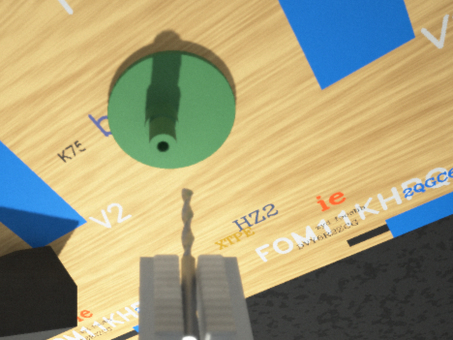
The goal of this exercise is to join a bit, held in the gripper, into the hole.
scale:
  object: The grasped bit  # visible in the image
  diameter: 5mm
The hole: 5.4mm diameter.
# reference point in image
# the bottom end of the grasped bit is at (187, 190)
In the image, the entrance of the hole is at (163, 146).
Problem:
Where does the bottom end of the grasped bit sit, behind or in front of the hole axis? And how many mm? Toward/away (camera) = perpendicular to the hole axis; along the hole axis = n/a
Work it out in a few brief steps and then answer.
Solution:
Leading end at (187, 190), hole at (163, 146)
Gap along the axis ≈ 25.3 mm
Pushed straight in, it lands at (182, 157)
Its miss has a component of 12.9 px away from the viewer
Scale that way ≈ 1.8 px/mm
Offset = 12.9 / 1.8 = 7.2 mm
Answer: 7.2 mm behind
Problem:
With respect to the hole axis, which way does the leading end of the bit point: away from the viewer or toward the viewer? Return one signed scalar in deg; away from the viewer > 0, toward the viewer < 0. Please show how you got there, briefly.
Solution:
If it were straight, the bit would be seen about 38° from end-on
It's seen about 41° from end-on
Its rear end leans 41 - 38 = 3° away from the viewer, so its leading end points toward the viewer
Answer: -3
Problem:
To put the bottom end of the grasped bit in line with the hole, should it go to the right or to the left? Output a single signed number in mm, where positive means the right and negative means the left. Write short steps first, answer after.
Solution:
Leading end at (187, 190), hole at (163, 146)
Gap along the axis ≈ 25.3 mm
Pushed straight in, it lands at (182, 157)
Its miss has a component of 18.8 px to the right
Scale that way ≈ 2.14 px/mm
Offset = 18.8 / 2.14 = 8.8 mm
Answer: -8.8
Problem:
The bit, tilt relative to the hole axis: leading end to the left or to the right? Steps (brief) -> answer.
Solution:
Leading end at (187, 190)
50 mm back along its center line: (188, 294)
If it were straight, that would be at (200, 289)
The difference has a component of 12.3 px to the left
At about 3.2 px/mm, that's 12.3 / 3.2 = 3.8 mm
Its rear end leans asin(3.8 / 50) = 4° that way, so its leading end points to the right
Answer: Right
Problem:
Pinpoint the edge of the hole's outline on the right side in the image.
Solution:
(168, 146)
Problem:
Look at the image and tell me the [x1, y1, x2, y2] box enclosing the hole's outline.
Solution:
[157, 141, 168, 151]
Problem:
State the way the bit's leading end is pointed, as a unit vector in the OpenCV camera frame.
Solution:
[0.07, -0.60, 0.80]
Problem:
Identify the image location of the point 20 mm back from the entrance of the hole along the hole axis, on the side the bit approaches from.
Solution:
(164, 171)
